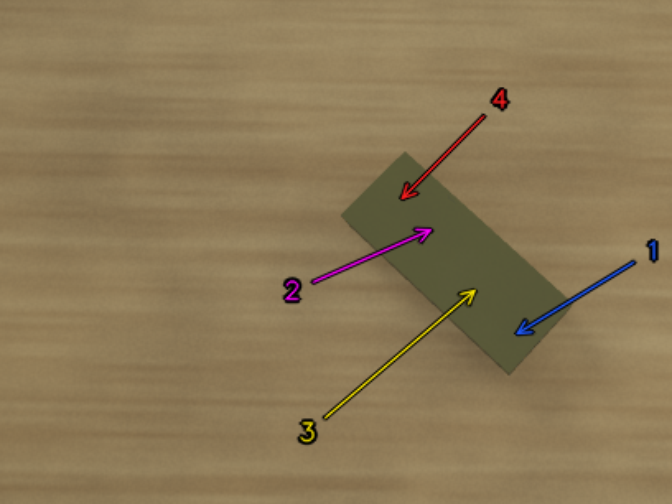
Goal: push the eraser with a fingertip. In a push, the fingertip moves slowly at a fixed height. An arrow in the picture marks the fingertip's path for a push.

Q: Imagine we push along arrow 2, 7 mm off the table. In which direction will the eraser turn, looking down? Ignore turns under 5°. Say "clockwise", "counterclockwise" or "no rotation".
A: clockwise
